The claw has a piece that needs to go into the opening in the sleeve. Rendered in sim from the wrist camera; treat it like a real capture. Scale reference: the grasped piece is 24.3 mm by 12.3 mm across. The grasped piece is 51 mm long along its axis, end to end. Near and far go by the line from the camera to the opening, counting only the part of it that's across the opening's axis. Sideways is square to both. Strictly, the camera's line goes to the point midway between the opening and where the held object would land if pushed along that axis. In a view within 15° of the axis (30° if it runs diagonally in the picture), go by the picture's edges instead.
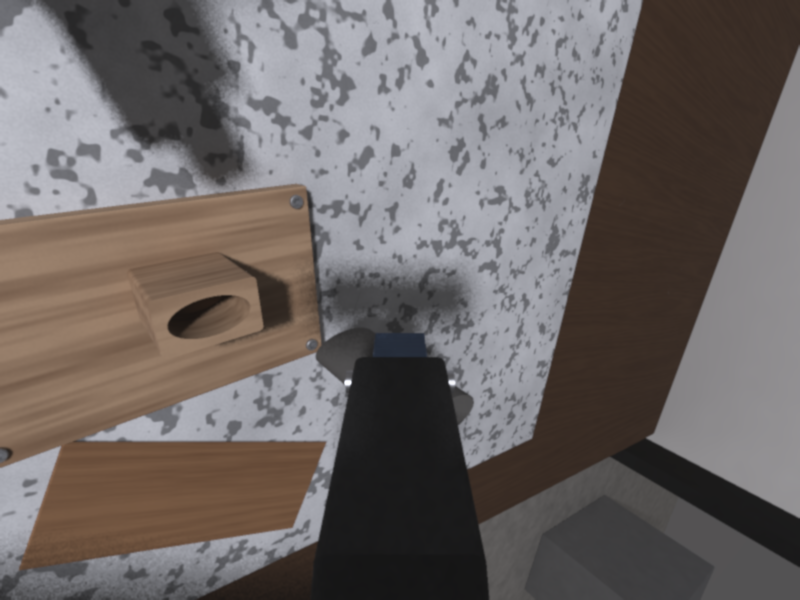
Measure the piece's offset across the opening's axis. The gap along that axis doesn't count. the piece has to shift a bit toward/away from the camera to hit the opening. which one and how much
toward, 39 mm
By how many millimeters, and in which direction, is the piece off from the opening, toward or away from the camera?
39 mm away from the camera
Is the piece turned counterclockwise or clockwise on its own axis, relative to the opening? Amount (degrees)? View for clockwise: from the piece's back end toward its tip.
0 degrees
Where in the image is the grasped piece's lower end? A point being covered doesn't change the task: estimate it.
(344,345)
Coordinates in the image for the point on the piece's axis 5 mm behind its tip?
(352,351)
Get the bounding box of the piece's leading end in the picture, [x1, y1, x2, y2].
[316, 328, 371, 362]
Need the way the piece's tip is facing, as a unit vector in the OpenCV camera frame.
[-0.63, -0.34, 0.70]
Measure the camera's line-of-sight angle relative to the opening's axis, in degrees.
26 degrees
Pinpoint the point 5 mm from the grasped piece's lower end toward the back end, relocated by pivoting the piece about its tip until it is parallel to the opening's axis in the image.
(352,350)
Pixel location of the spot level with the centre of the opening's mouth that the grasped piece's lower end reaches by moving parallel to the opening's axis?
(328,333)
